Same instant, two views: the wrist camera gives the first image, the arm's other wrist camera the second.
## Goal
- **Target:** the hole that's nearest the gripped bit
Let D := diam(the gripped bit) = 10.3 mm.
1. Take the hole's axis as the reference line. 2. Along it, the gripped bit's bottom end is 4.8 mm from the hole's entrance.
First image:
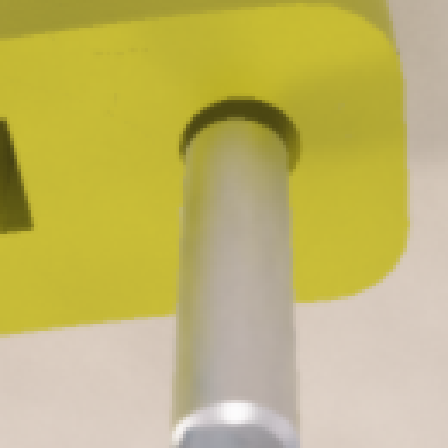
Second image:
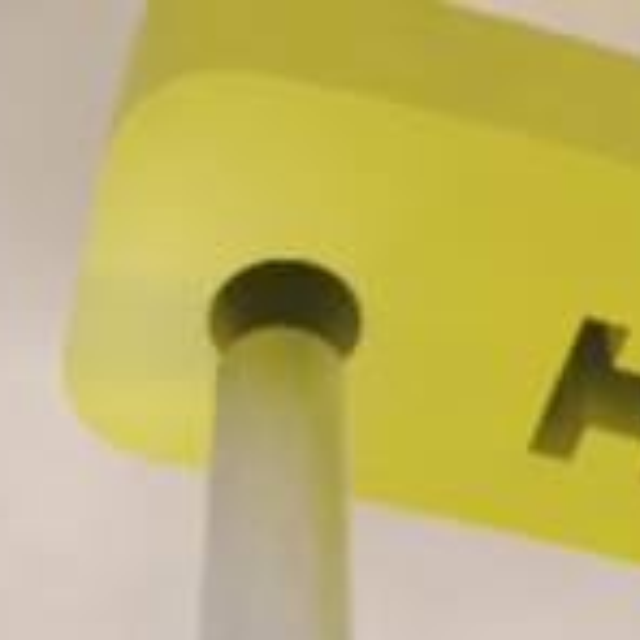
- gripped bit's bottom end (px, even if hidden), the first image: [236, 156]
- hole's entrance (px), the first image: [240, 148]
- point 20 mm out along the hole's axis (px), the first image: [242, 257]
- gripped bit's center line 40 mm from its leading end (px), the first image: [235, 418]
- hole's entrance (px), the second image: [284, 323]
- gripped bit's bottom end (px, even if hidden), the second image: [280, 373]
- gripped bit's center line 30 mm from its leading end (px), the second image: [276, 605]
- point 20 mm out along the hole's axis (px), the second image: [279, 458]
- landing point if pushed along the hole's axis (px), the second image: [281, 343]
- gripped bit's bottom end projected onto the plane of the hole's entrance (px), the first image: [236, 132]

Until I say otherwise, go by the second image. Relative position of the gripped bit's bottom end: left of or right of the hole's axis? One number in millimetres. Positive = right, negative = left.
-0.2

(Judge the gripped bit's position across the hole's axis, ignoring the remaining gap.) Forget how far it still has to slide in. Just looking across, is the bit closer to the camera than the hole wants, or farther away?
farther away

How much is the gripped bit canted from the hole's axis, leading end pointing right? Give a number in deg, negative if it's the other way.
-1

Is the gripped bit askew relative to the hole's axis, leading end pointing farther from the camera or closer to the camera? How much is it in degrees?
0°

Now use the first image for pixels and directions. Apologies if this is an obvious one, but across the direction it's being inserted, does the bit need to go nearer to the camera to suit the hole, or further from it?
further

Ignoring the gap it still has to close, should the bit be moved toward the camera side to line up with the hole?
No

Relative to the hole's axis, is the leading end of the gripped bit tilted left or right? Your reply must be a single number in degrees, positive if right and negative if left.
1

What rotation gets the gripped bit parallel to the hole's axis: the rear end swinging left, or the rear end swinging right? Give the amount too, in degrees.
right, 1°
